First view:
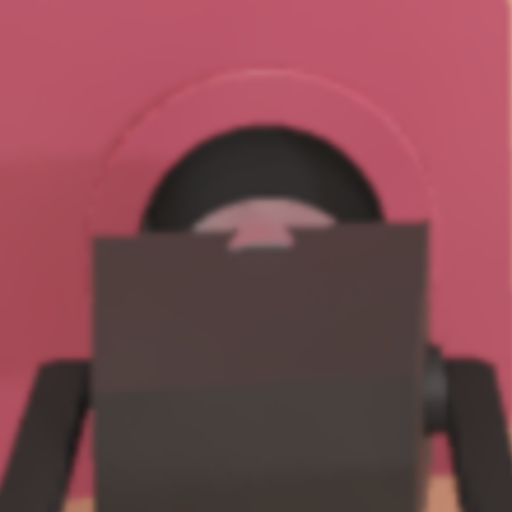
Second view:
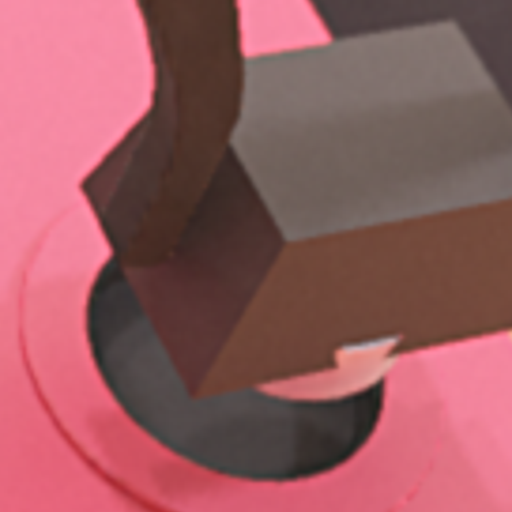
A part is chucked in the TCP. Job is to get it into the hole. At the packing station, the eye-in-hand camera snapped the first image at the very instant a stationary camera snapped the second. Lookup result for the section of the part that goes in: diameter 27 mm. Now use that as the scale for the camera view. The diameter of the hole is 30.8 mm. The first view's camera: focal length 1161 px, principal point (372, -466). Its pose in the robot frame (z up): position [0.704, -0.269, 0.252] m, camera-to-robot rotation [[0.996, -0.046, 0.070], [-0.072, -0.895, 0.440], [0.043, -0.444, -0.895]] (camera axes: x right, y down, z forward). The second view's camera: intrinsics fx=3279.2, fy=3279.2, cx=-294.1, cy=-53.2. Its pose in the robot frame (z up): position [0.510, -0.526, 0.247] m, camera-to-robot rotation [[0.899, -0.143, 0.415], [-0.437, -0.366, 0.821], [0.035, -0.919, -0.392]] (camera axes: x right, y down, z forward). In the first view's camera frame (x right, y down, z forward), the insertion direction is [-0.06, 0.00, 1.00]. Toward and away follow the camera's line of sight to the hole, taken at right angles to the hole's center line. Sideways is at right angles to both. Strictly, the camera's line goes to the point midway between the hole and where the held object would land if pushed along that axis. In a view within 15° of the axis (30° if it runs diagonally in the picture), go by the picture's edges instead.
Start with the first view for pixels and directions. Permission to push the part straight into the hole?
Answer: Yes. It's lined up and straight, so guide it straight in.
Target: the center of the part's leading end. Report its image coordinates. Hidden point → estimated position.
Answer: (266, 306)
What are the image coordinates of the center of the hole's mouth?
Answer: (262, 250)
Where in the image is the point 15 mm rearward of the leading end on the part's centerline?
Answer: (261, 398)
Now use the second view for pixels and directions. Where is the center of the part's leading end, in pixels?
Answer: (277, 294)
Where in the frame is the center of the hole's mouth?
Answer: (235, 348)
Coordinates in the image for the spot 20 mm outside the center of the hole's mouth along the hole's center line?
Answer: (301, 234)
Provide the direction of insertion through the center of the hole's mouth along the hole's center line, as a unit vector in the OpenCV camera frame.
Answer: [-0.21, 0.66, 0.72]
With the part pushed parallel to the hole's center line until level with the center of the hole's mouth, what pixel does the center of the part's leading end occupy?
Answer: (244, 351)
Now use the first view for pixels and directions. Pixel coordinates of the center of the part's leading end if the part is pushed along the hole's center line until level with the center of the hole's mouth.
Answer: (268, 254)
